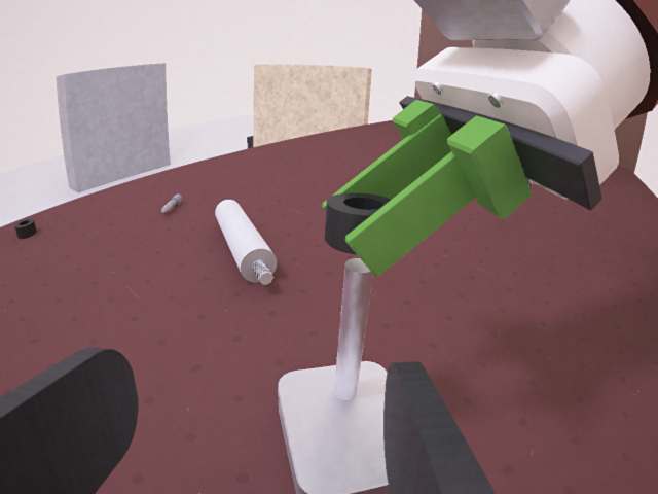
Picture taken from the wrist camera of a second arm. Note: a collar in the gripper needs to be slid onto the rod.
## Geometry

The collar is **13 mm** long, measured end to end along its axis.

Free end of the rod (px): [359, 265]
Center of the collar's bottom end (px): [360, 240]
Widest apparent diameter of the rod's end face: 29 px
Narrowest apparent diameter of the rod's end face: 14 px
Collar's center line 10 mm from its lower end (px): [362, 212]
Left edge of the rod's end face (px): [345, 263]
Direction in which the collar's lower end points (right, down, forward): [-0.05, 0.91, 0.41]
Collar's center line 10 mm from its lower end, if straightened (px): [362, 212]
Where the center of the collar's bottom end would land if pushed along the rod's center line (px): [357, 262]

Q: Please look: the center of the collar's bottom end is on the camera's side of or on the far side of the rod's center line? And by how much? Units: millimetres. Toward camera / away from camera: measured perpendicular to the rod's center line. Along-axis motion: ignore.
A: Far side, 2 mm

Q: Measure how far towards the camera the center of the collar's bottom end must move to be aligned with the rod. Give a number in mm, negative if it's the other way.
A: 2
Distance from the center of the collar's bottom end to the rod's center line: 2 mm
